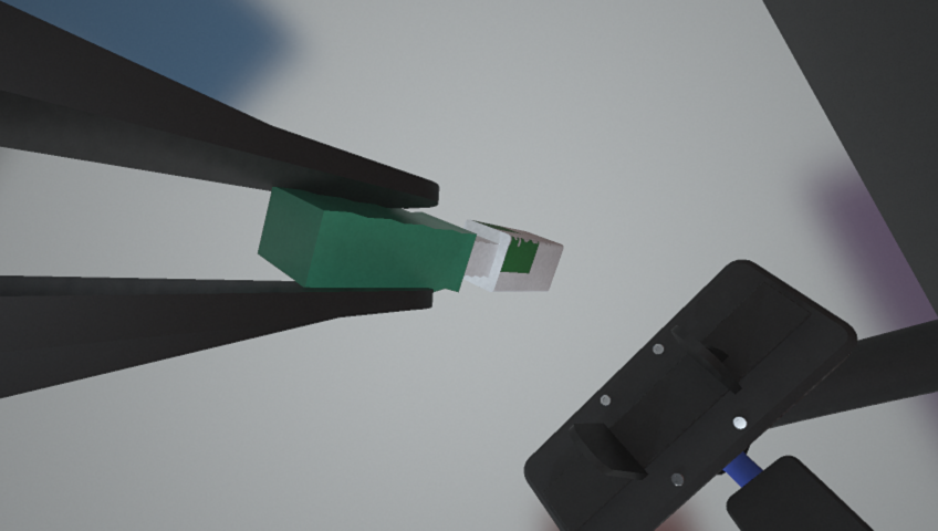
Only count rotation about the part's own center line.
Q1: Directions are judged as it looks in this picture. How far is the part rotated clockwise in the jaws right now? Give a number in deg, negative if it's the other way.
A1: 17
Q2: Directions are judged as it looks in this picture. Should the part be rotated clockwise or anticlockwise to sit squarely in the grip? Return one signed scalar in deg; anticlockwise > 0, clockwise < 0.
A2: 17
